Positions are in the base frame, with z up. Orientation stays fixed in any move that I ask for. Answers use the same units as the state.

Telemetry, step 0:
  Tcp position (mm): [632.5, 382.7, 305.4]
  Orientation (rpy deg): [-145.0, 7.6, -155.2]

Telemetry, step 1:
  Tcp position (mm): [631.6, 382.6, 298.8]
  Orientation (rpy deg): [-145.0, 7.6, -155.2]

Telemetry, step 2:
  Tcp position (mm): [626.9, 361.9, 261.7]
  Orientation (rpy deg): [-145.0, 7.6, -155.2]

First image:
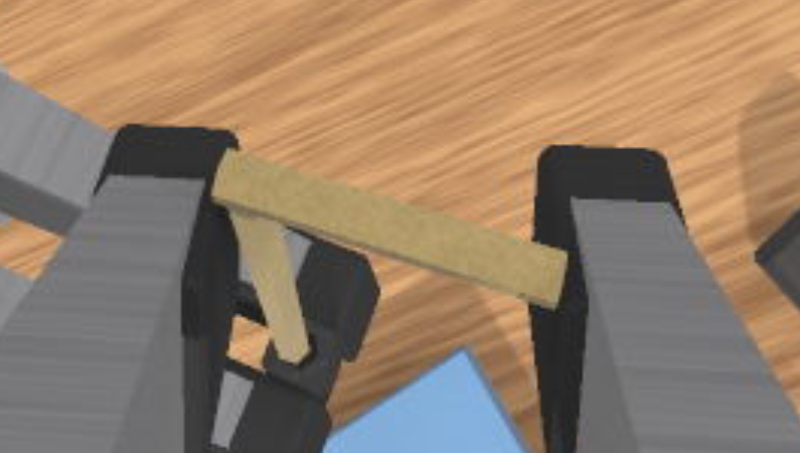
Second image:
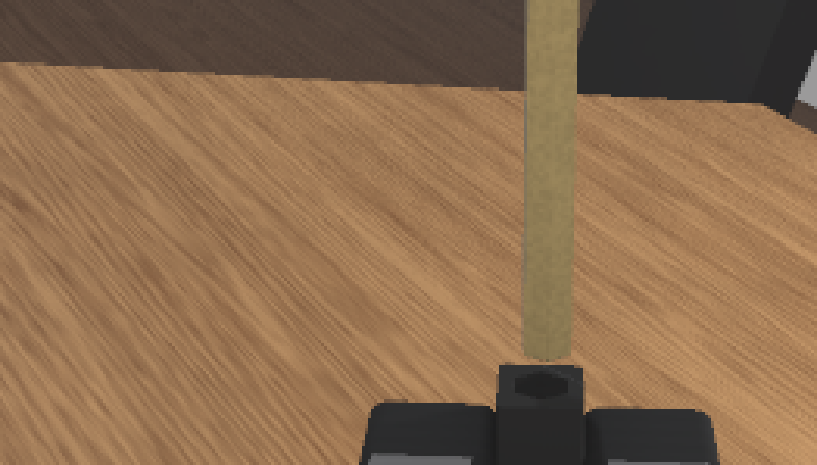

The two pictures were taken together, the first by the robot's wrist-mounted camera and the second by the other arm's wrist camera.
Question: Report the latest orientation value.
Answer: [-145.0, 7.6, -155.2]
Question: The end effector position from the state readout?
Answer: [626.9, 361.9, 261.7]
